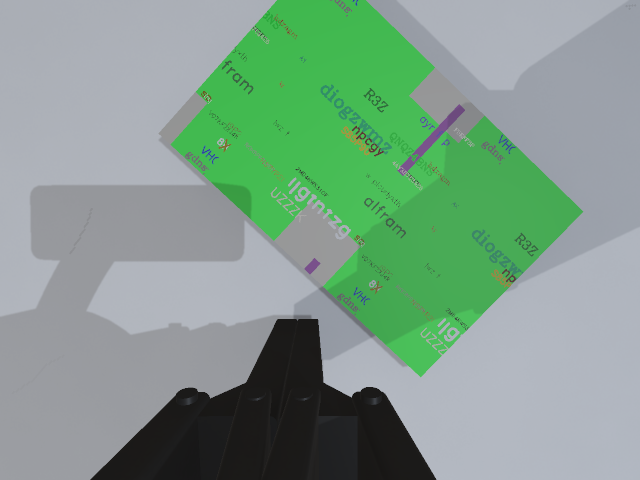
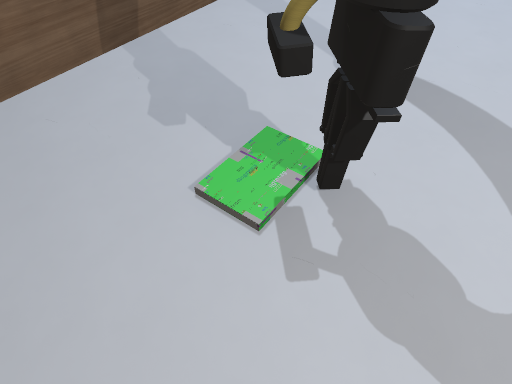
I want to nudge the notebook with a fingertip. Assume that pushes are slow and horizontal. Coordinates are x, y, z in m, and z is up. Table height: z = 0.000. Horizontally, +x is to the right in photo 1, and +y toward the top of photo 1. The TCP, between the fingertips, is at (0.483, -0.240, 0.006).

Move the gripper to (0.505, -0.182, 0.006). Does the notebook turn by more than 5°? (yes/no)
no

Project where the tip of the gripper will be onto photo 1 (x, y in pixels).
(356, 194)
